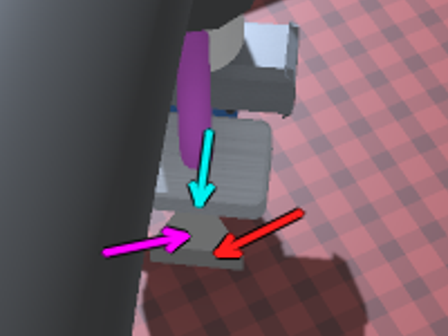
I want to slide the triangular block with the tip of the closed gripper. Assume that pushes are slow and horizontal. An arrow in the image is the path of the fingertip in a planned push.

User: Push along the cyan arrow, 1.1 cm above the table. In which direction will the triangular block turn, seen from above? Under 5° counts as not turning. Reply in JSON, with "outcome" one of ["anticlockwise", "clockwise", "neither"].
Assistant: {"outcome": "neither"}
